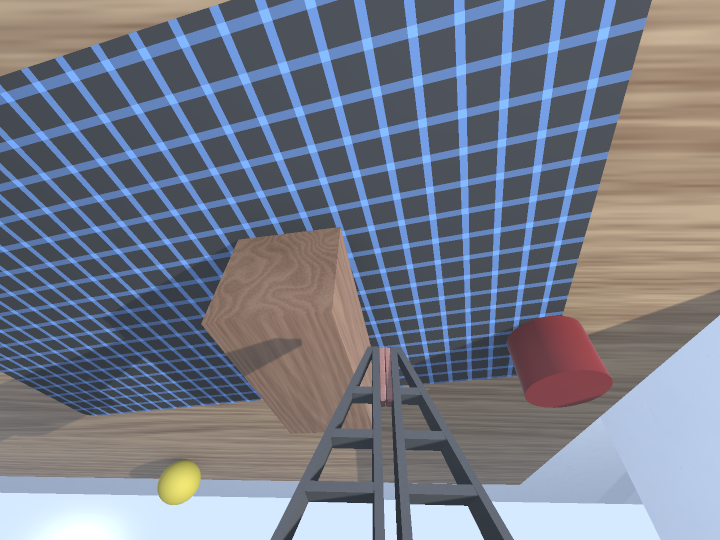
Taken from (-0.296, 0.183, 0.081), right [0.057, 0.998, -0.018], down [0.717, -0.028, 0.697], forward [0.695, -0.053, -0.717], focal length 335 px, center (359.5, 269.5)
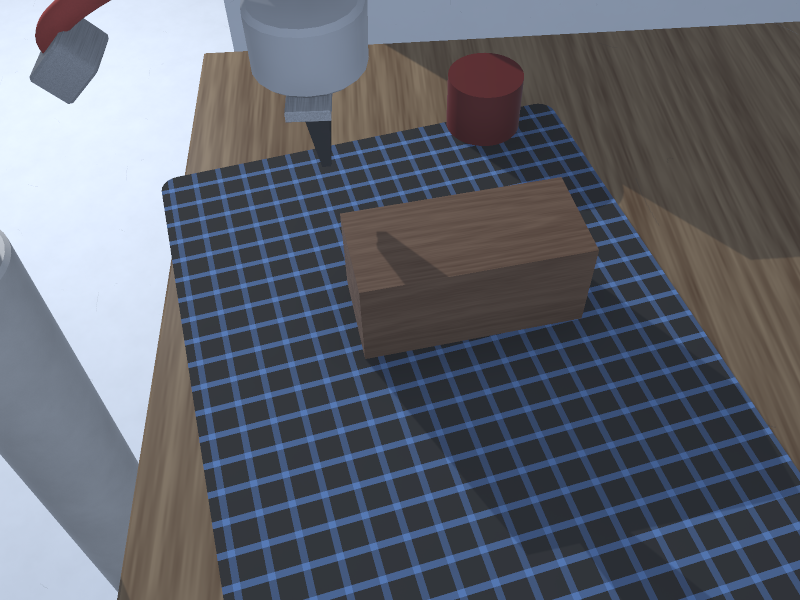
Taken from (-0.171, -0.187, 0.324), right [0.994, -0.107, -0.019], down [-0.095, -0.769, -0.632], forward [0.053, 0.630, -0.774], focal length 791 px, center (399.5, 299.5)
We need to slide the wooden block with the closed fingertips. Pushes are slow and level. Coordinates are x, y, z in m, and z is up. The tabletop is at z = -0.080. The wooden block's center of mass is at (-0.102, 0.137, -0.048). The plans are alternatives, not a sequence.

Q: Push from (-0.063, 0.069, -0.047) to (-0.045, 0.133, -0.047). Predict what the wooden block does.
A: It slides, and turns counterclockwise by about 25° (seen from above).

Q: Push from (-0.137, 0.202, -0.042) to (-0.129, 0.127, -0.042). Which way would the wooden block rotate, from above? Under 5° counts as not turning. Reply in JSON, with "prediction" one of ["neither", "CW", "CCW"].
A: {"prediction": "CCW"}

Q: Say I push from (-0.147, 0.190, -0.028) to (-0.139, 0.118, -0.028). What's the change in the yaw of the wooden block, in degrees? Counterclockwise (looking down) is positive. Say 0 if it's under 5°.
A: 37

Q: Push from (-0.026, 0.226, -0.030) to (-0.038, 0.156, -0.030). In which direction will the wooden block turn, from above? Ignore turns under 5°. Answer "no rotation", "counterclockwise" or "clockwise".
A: clockwise

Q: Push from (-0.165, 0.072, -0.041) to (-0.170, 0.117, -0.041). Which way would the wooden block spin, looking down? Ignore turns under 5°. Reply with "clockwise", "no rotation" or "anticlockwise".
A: clockwise
